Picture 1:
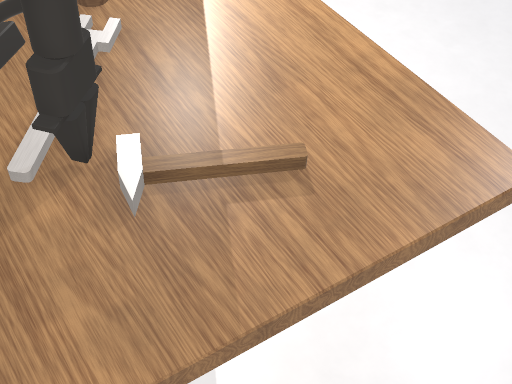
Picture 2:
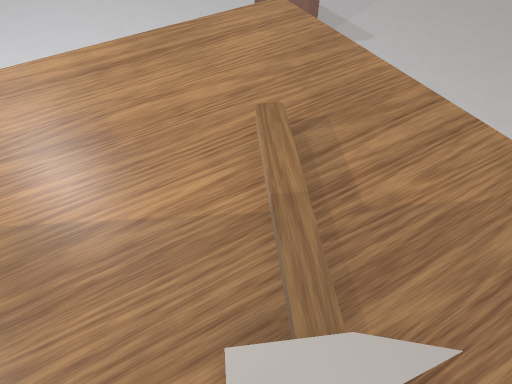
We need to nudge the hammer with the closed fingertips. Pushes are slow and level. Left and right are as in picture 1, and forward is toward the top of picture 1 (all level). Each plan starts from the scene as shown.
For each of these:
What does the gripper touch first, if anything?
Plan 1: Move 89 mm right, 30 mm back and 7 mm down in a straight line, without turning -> The hammer
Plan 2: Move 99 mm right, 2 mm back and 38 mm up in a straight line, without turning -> The hammer
